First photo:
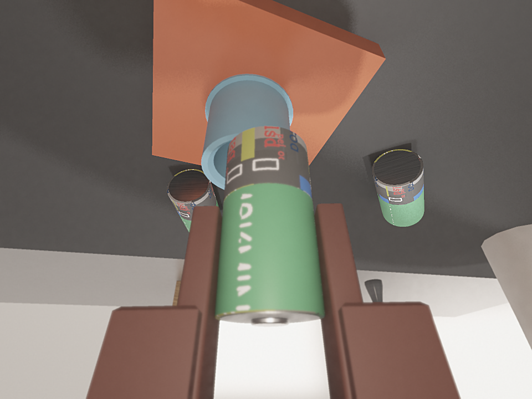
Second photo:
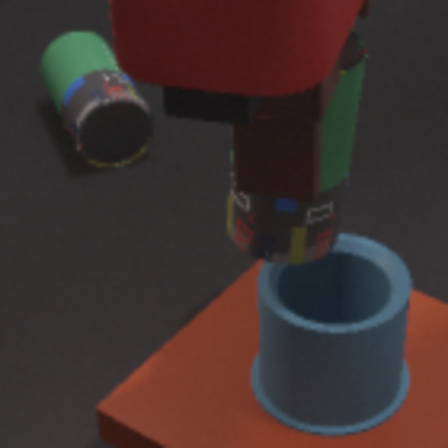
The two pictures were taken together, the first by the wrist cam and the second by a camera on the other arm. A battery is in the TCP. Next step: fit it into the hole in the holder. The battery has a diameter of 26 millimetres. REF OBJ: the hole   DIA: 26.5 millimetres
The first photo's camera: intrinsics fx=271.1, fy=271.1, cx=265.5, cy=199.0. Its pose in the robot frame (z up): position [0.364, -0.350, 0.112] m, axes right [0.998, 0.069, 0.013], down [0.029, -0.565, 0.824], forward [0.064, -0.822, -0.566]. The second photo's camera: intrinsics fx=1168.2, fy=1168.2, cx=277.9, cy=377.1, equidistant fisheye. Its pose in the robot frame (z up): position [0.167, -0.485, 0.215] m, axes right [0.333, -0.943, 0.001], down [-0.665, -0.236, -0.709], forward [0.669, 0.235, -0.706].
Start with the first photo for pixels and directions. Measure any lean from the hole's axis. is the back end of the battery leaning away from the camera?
yes
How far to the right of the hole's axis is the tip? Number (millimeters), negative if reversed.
6.9
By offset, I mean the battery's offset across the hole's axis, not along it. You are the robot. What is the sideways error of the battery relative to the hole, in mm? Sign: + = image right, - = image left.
+6.9 mm
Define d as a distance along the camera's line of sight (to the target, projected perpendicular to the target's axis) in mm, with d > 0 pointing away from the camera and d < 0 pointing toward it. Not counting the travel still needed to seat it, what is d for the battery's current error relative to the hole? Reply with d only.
-14.5
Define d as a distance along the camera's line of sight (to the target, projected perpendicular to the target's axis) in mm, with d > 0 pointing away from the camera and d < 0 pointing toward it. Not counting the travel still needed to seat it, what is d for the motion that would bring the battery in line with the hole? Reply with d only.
14.5
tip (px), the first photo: (267, 153)
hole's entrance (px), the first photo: (247, 168)
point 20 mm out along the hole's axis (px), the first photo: (246, 212)
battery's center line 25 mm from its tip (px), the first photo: (268, 223)
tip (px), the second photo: (283, 229)
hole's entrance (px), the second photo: (334, 280)
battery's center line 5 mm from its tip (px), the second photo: (285, 212)
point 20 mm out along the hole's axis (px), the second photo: (337, 210)
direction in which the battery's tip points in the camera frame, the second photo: [-0.08, 0.69, 0.72]
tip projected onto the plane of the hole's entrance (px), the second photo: (283, 250)
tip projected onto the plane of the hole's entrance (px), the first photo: (267, 140)
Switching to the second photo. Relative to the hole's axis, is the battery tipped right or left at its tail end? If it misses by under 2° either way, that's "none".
right
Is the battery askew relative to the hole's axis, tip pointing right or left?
left
